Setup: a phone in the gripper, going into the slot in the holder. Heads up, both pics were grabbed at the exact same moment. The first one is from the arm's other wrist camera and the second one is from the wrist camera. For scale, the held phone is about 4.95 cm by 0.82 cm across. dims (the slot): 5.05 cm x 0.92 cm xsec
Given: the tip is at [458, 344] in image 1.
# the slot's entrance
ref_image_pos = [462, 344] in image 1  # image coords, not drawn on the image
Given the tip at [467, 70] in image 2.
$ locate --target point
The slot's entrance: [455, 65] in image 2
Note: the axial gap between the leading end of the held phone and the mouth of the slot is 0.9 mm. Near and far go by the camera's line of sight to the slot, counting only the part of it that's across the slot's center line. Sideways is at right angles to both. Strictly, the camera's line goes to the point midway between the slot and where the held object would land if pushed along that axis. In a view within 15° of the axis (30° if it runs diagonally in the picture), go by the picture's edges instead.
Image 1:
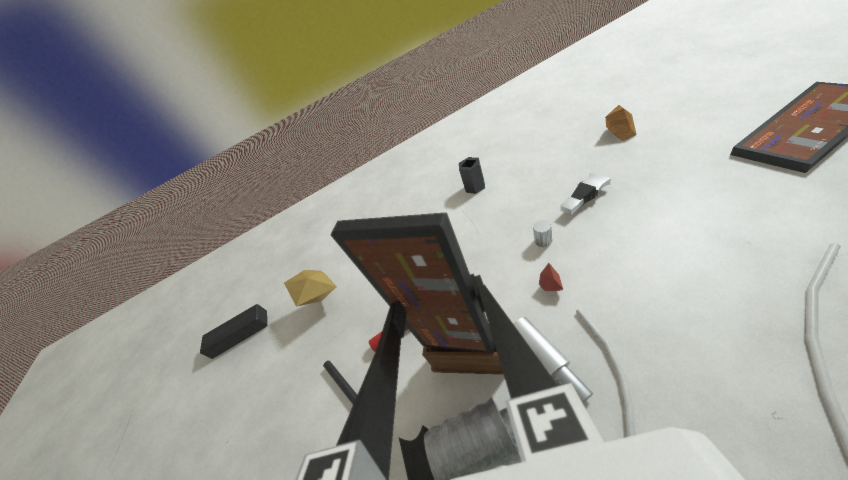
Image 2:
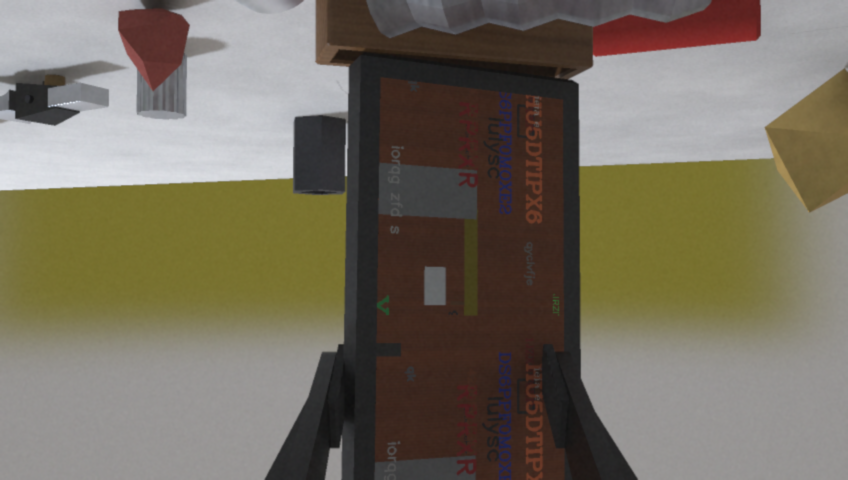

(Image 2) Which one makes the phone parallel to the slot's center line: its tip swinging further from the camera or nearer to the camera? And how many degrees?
2.6° nearer

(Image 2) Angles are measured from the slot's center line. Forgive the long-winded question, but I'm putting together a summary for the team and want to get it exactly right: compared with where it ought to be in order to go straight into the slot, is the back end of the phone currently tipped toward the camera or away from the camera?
Toward

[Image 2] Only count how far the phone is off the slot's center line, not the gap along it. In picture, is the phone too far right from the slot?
Yes

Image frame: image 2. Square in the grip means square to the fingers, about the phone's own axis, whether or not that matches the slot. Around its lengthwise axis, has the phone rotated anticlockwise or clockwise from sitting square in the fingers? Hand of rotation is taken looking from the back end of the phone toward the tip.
Clockwise

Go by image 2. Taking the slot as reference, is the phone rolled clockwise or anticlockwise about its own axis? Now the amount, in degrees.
4.8° clockwise

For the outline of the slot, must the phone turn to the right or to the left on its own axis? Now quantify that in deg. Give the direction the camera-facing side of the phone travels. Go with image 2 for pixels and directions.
4.8° left
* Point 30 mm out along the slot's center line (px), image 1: [450, 323]
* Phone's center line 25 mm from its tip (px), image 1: [448, 328]
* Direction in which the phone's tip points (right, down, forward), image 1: [0.30, 0.62, 0.72]
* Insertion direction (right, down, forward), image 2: [0.00, -1.00, 0.04]
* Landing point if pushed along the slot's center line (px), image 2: [467, 66]
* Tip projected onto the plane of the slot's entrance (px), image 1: [458, 345]

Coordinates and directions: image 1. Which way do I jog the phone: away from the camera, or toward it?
toward

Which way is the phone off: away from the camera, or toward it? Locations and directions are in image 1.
away
